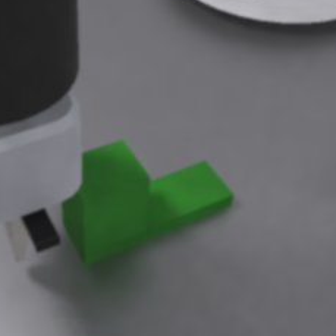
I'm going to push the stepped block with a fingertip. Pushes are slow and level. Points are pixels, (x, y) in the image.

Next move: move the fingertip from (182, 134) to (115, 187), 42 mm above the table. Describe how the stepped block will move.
It slides along with almost no turn.

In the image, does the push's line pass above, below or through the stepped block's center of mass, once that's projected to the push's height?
Through it

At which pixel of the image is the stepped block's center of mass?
(122, 201)
